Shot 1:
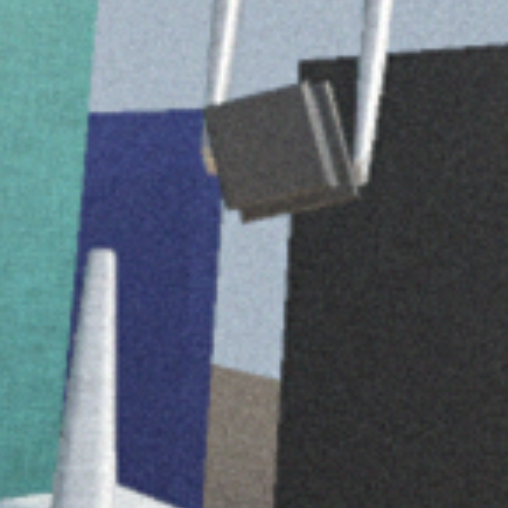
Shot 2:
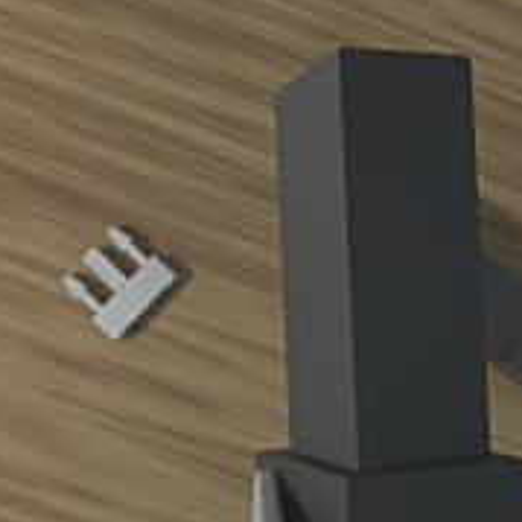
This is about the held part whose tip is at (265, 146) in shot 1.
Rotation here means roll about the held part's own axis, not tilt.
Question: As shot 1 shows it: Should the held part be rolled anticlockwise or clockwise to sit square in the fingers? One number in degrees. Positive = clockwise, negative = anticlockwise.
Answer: 17
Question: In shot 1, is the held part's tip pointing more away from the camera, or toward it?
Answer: Toward
